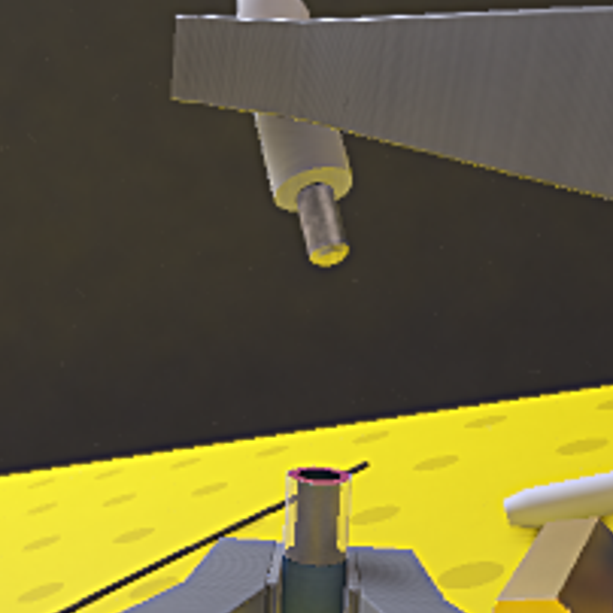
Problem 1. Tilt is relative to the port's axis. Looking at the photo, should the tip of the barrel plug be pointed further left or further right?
It should be pointed further left.
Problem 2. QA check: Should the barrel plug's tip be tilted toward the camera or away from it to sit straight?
The tip should be tilted 28.7° away from the camera.
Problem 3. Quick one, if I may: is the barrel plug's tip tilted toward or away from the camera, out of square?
Toward
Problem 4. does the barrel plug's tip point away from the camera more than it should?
no
